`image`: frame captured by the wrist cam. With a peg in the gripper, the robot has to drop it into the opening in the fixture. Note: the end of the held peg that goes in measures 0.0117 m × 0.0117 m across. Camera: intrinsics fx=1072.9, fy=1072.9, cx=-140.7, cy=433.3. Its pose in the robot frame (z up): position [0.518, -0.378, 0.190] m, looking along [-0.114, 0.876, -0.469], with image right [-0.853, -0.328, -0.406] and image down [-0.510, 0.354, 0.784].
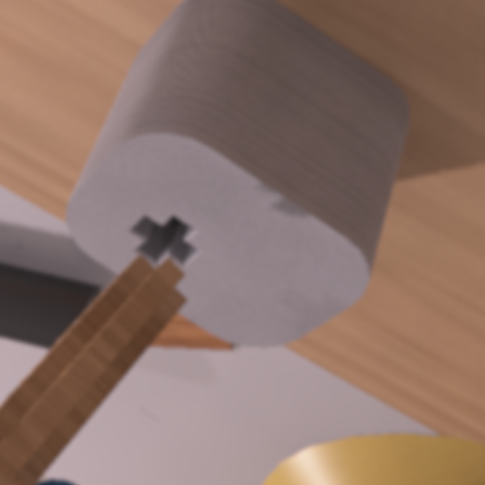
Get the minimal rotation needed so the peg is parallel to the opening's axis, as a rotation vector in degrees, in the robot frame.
[-5, -16, 0]
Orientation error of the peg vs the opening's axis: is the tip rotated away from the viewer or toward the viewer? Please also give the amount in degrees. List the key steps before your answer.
If it were straight, the peg would be seen about 49° from end-on
It's seen about 40° from end-on
Its tail end leans 49 - 40 = 9° toward the viewer, so its tip points away from the viewer
Answer: 9° away
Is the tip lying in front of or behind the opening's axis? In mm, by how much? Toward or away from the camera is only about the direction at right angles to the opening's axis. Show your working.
Tip at [157, 282], opening at [164, 241]
Gap along the axis ≈ 14.4 mm
Pushed straight in, it lands at [179, 225]
Its miss has a component of 19.0 px toward the viewer
Scale that way ≈ 3.87 px/mm
Offset = 19.0 / 3.87 = 4.9 mm
Answer: 4.9 mm in front
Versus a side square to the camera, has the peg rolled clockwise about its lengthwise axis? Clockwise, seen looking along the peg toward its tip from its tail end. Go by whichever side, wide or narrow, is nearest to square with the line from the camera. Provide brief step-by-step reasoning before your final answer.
Across its tip, its midline runs from [133, 259] to [181, 305]
Square to the camera, that would run from [131, 261] to [183, 303]
So it's rolled about 6° clockwise
Answer: yes
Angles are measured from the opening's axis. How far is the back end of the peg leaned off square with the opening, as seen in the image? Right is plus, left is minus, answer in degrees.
-13°
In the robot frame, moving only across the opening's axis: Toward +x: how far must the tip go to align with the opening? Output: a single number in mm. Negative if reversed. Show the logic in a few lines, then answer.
Move to the right ≈ -1.4 mm, along [-0.94, -0.35, 0.00]
Move away from the viewer ≈ 4.9 mm, along [-0.35, 0.94, 0.00]
x: -1.4 × -0.94 + 4.9 × -0.35 = -0.4 mm
Answer: -0.4
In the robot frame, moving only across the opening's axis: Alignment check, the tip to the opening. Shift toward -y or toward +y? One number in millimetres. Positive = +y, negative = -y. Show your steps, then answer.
Move to the right ≈ -1.4 mm, along [-0.94, -0.35, 0.00]
Move away from the viewer ≈ 4.9 mm, along [-0.35, 0.94, 0.00]
y: -1.4 × -0.35 + 4.9 × 0.94 = 5.1 mm
Answer: 5.1
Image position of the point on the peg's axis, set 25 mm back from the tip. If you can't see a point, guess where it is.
[90, 359]
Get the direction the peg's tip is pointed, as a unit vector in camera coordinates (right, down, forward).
[0.60, -0.59, 0.55]
